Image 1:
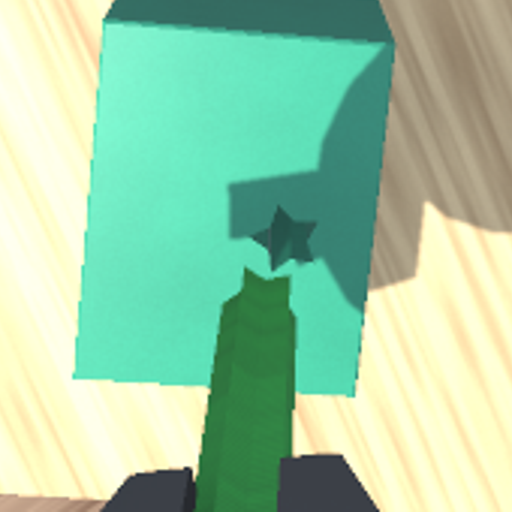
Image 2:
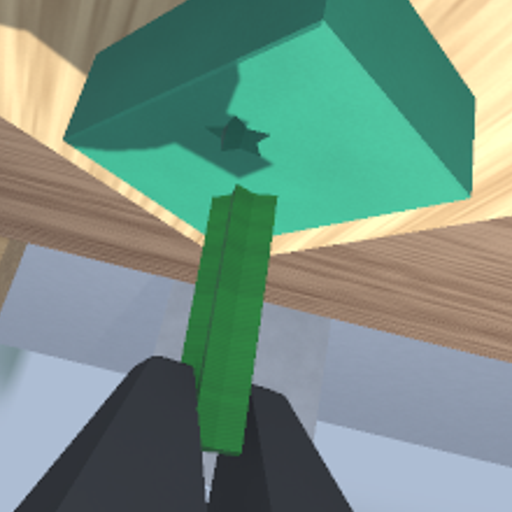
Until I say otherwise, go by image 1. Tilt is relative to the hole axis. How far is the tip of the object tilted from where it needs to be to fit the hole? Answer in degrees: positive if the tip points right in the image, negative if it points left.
+3°
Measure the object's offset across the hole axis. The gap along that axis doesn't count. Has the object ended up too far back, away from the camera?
Yes
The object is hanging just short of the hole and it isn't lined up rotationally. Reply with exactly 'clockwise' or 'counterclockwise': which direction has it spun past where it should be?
counterclockwise
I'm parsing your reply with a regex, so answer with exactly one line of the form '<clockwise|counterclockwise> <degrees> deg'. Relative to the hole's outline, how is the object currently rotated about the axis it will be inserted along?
counterclockwise 13 deg
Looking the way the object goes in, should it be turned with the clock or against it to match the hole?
With it
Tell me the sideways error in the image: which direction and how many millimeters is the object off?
Left, 4.1 mm
